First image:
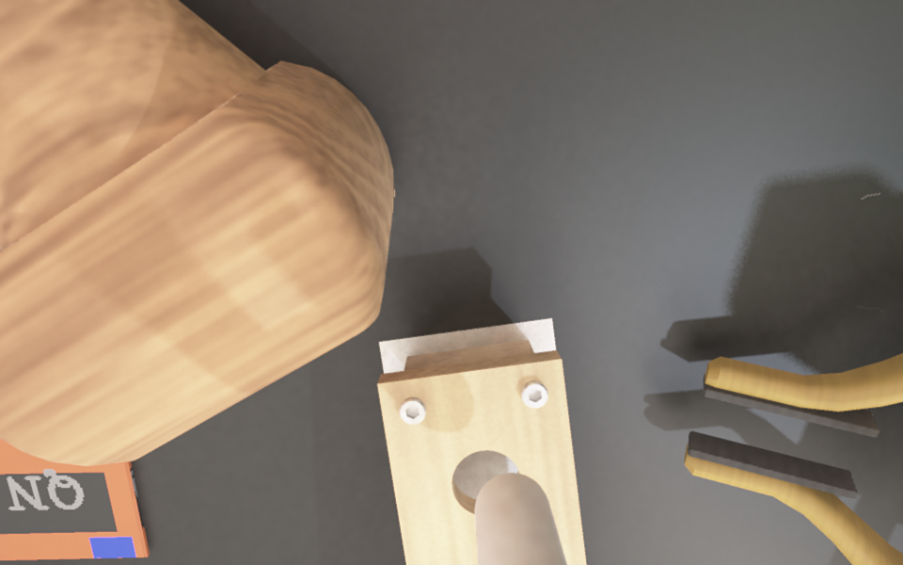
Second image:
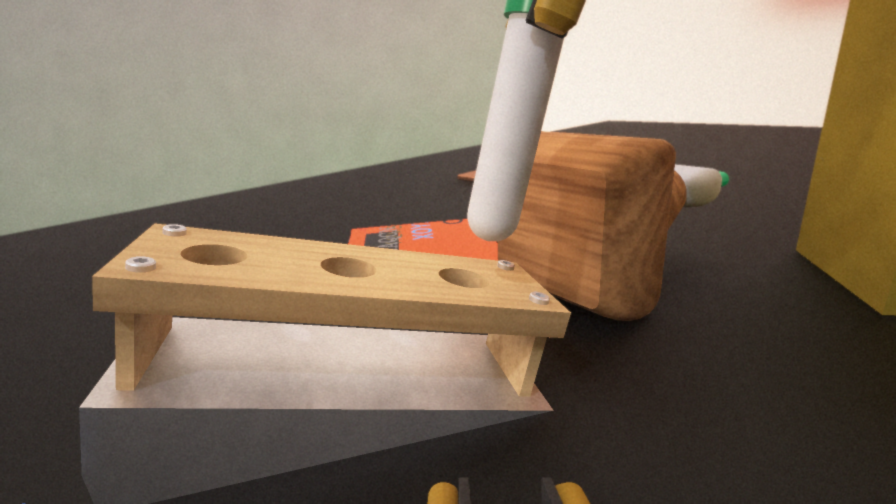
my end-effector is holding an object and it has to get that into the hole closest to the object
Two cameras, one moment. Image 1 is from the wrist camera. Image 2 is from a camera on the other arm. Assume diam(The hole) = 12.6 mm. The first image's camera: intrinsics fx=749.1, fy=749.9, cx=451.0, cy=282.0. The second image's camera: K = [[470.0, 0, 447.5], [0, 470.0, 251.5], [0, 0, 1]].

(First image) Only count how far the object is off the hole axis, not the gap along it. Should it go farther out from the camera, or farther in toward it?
Farther out from the camera, 2.4 mm.

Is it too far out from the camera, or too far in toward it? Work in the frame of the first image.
Too far in toward the camera, 2.4 mm.

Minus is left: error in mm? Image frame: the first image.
3.6 mm

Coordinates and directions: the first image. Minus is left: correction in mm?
-3.6 mm

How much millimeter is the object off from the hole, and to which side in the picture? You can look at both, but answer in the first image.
3.6 mm to the right
